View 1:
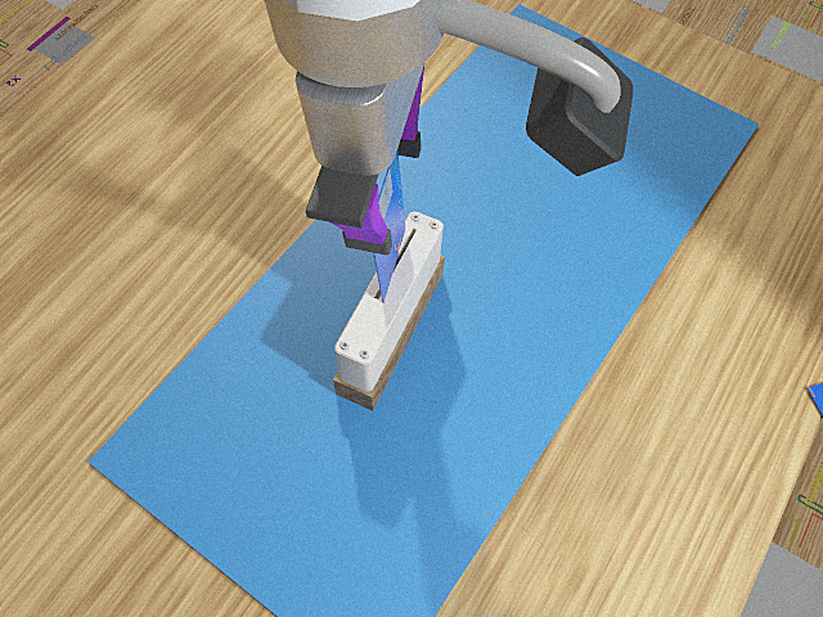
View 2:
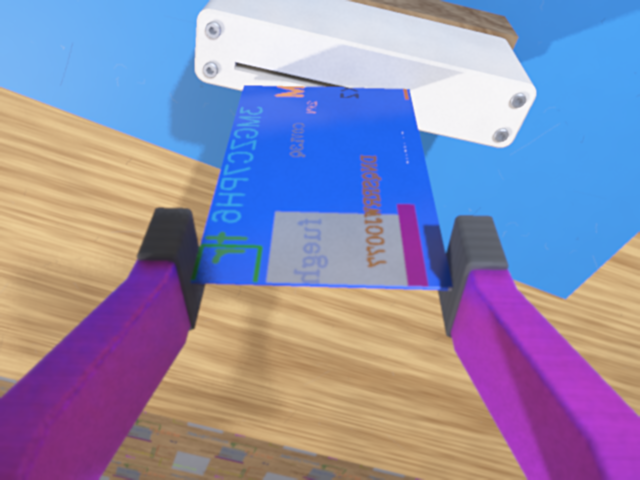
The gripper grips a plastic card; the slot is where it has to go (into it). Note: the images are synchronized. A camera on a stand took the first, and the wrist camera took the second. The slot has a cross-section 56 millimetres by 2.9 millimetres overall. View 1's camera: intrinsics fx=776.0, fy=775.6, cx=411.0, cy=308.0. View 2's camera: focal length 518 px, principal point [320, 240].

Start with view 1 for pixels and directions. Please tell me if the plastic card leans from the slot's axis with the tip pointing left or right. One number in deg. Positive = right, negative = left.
4
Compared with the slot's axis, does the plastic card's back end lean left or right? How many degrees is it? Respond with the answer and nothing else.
4° left
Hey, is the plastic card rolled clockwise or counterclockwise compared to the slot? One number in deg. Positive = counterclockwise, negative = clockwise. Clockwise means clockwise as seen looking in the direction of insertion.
11
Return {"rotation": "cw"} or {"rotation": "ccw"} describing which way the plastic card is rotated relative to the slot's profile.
{"rotation": "ccw"}
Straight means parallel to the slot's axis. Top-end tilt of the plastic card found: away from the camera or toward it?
The top end is tilted 2° toward the camera.
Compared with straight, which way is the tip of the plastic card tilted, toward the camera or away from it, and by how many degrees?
Away from the camera, 2°
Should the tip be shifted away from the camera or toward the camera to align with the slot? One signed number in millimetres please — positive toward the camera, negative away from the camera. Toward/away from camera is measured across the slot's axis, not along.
-2.6
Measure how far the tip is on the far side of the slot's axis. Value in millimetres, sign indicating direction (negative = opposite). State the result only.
-2.6
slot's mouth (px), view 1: [396, 262]
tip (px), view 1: [394, 265]
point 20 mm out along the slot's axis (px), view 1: [396, 245]
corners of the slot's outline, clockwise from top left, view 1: [412, 227], [416, 229], [378, 299], [374, 297]
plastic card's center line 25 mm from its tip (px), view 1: [391, 244]
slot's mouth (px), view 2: [318, 84]
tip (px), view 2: [326, 87]
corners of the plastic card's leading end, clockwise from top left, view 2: [248, 84], [405, 88], [405, 91], [248, 87]
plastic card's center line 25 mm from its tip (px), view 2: [325, 128]
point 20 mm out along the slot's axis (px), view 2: [314, 112]
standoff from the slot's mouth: 1.4 mm
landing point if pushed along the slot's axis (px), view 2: [326, 86]
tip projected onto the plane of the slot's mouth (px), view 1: [394, 266]
